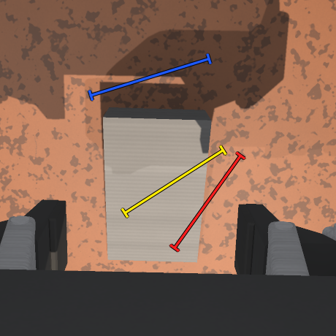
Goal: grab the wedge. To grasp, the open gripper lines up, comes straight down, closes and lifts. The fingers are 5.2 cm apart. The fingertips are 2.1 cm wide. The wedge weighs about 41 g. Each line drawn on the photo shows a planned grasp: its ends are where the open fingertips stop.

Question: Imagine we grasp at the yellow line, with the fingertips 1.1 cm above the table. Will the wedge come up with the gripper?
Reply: No.
